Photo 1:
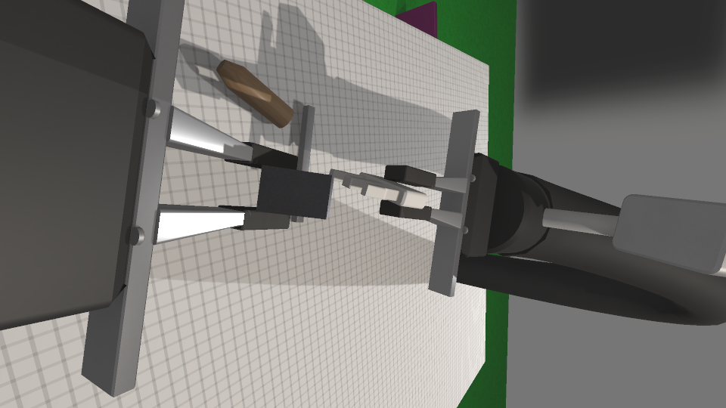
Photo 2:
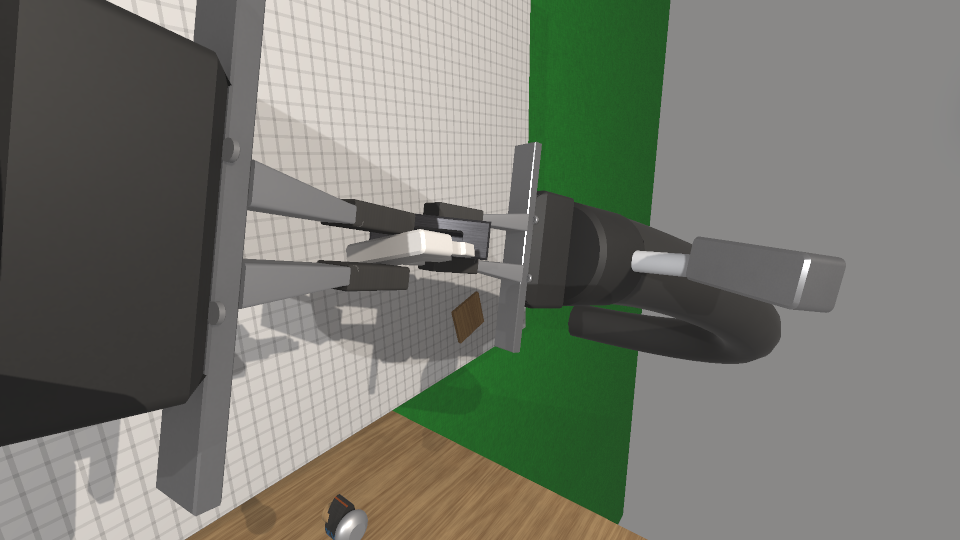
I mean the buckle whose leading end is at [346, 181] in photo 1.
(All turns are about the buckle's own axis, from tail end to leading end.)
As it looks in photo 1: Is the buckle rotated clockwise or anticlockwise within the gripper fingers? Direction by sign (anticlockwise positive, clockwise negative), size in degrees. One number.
-13
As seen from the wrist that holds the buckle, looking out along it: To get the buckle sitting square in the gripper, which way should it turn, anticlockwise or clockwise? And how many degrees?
Clockwise, 13°
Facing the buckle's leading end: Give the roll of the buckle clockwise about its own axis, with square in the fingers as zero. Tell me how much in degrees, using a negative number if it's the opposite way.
13
